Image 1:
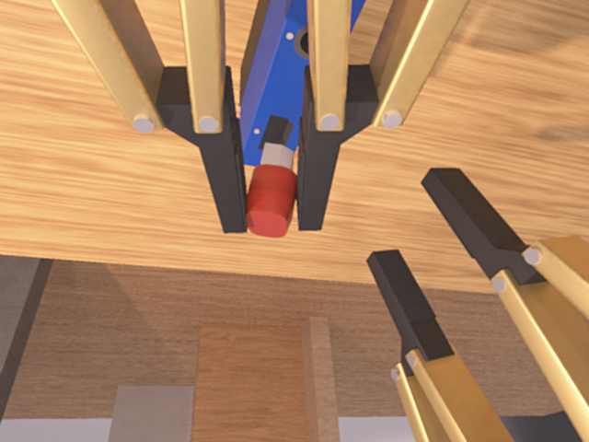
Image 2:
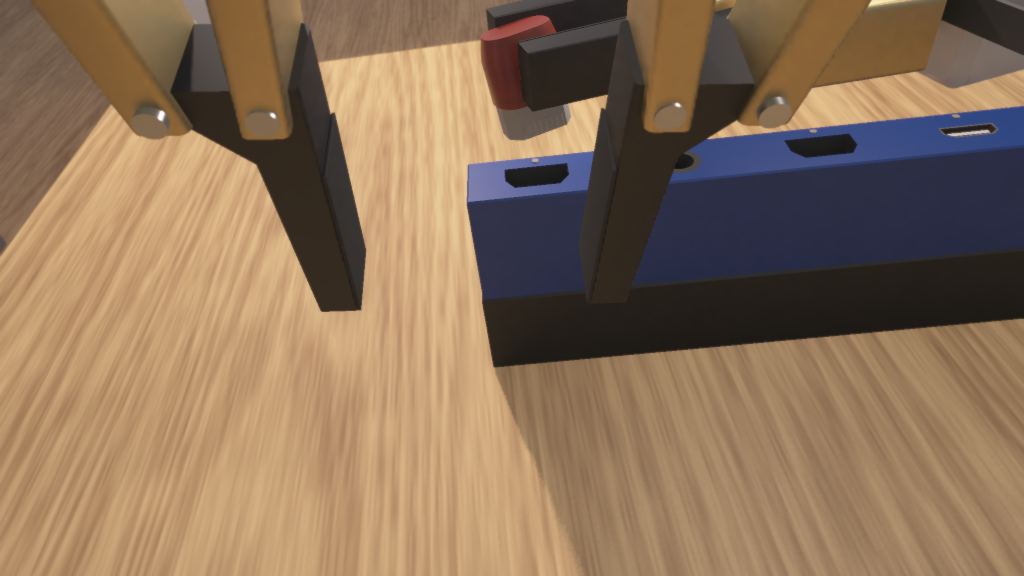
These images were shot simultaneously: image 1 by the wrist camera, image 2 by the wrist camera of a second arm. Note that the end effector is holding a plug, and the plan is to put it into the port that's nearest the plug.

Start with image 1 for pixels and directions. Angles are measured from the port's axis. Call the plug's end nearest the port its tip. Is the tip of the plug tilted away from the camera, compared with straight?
No
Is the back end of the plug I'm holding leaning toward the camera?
No.
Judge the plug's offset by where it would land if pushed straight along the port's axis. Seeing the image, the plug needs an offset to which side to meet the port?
The left
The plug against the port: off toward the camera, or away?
toward the camera
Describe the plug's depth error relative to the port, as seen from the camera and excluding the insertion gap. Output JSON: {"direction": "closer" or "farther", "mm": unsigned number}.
{"direction": "closer", "mm": 2}
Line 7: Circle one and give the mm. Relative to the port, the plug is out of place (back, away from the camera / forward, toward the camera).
Forward, toward the camera, 2 mm
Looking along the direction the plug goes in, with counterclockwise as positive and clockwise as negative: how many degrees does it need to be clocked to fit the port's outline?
-17°
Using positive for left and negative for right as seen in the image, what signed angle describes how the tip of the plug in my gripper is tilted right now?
-11°
